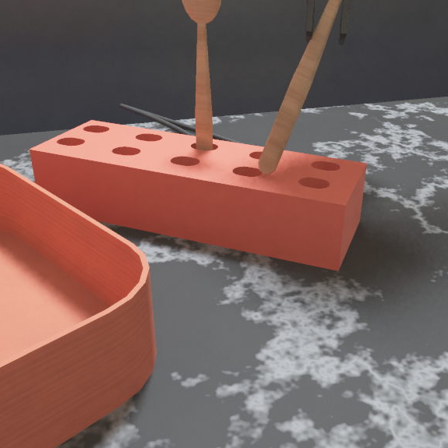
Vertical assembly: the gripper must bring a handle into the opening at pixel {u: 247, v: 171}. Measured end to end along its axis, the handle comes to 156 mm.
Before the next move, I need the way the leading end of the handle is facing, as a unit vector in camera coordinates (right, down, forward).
[-0.38, 0.86, 0.35]

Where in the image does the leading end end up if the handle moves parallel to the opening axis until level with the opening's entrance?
(264,175)

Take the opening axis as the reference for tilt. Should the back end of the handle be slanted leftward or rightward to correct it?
It should be slanted leftward.

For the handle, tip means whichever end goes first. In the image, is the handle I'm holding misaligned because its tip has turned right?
No

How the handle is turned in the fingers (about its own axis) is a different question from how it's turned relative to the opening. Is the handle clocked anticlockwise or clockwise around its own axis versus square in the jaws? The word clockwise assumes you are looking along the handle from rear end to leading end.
Clockwise

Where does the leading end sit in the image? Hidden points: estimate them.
(264,172)

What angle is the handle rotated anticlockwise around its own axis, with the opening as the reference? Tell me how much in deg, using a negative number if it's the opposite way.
-2

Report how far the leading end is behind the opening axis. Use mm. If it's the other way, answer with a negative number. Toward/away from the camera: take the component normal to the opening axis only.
-6

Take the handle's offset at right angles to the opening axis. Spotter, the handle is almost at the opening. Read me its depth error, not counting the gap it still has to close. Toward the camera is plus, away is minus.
+6 mm

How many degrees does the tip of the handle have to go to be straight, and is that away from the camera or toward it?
5°, away from the camera

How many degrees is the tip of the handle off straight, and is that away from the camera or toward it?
5°, toward the camera

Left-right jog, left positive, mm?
10 mm

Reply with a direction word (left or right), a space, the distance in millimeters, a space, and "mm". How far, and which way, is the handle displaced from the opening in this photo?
right 10 mm

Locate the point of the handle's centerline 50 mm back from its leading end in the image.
(296,94)

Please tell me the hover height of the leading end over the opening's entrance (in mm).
2 mm

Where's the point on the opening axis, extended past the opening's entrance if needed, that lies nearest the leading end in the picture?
(247,167)

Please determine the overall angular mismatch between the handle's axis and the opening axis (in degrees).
20 degrees
